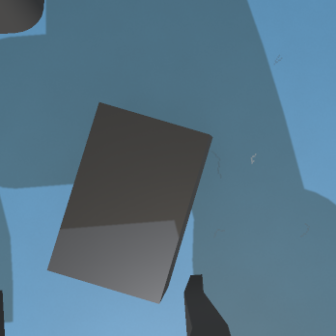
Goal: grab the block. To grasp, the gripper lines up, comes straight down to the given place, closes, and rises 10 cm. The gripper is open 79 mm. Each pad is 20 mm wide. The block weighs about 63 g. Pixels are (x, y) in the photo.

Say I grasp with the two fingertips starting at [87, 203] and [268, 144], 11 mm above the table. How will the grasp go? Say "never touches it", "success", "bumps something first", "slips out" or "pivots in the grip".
bumps something first
